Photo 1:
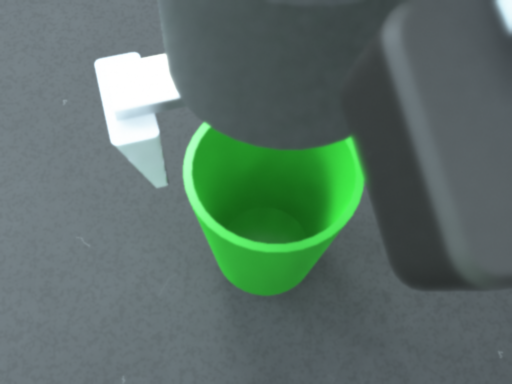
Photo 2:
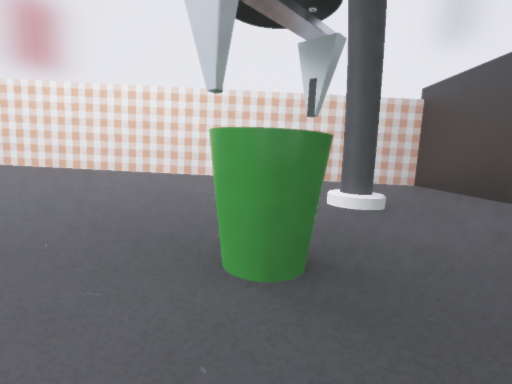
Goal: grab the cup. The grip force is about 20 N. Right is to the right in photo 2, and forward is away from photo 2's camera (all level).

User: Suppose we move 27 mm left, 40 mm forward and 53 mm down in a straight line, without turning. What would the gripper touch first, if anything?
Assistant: Nothing
